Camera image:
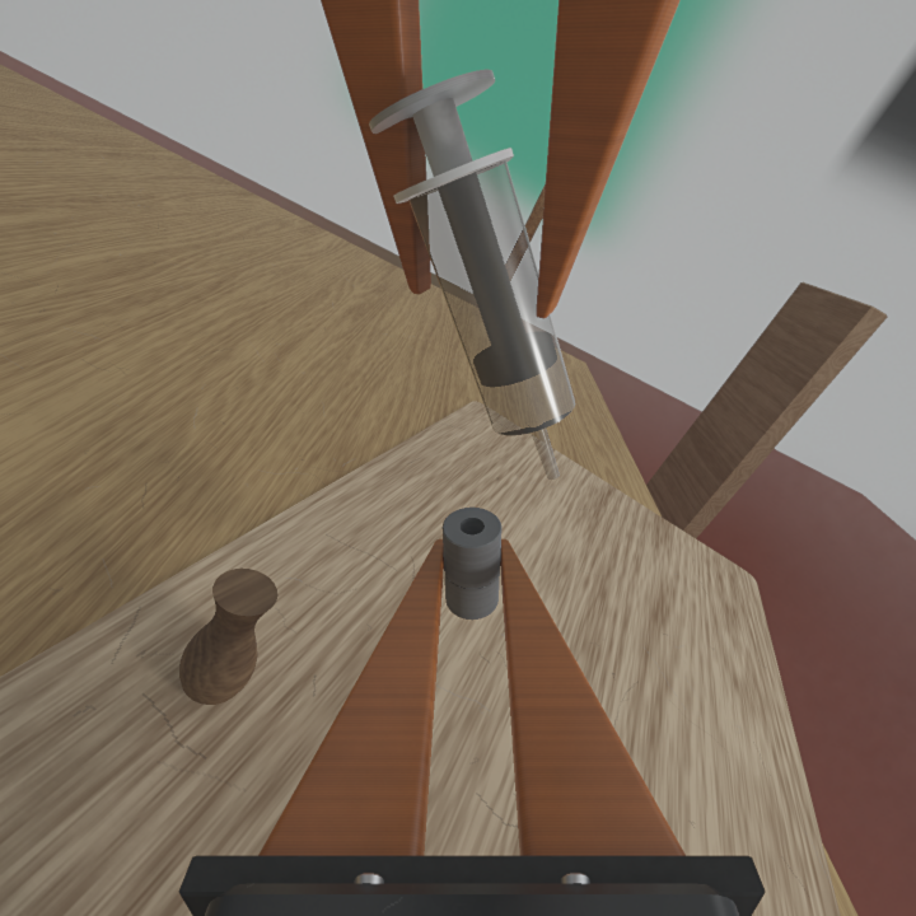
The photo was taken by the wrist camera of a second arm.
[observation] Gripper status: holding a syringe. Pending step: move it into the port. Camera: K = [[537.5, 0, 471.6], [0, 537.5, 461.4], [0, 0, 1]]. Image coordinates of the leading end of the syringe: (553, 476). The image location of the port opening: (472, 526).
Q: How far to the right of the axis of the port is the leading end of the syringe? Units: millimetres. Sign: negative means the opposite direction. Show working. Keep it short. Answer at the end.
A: Tip at (553, 476), port at (472, 526)
Gap along the axis ≈ 21.0 mm
Pushed straight in, it lands at (547, 528)
Its miss has a component of 75.4 px to the right
Scale that way ≈ 3.16 px/mm
Offset = 75.4 / 3.16 = 23.9 mm
So: 23.9
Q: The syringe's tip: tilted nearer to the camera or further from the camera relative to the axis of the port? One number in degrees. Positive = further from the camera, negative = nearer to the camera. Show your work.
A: If it were straight, the syringe would be seen about 52° from end-on
It's seen about 61° from end-on
Its tail end leans 61 - 52 = 9° further from the camera, so its tip points nearer to the camera
So: -9
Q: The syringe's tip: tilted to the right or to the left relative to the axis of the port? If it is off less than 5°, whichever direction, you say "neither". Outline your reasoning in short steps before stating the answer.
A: Tip at (553, 476)
50 mm back along its center line: (500, 312)
If it were straight, that would be at (572, 310)
The difference has a component of 71.3 px to the left
At about 4.08 px/mm, that's 71.3 / 4.08 = 17.5 mm
Its tail end leans asin(17.5 / 50) = 20° that way, so its tip points to the right
So: right
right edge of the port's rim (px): (484, 526)
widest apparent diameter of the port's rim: 25 px
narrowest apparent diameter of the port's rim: 17 px
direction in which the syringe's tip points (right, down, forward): [0.34, 0.84, 0.42]
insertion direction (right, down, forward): [0.00, 0.80, 0.59]
